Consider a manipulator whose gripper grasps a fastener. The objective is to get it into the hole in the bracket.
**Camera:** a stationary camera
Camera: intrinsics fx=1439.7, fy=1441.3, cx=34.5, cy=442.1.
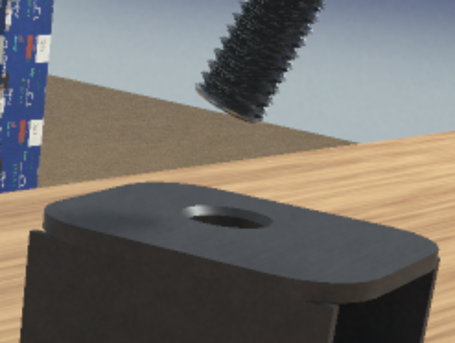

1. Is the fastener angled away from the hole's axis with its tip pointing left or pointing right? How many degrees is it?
Left, 21°

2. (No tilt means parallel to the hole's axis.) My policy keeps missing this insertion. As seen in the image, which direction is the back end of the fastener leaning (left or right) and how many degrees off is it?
Right, 21 degrees

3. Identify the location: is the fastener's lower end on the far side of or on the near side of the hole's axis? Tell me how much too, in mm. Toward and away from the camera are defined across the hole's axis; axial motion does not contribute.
Near side, 2 mm

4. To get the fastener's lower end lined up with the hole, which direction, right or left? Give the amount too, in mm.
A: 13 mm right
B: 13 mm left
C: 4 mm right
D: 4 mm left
C

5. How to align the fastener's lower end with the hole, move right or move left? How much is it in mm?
Right, 4 mm
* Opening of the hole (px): [227, 216]
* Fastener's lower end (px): [227, 106]
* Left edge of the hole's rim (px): [188, 212]
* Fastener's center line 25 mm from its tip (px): [277, 14]
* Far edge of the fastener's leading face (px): [229, 99]
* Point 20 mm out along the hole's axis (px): [238, 139]
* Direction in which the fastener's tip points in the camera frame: [-0.43, 0.80, 0.42]
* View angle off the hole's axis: 78°
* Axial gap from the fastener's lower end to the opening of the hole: 28 mm
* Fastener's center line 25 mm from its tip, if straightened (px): [241, 3]
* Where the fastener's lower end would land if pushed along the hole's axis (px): [212, 217]
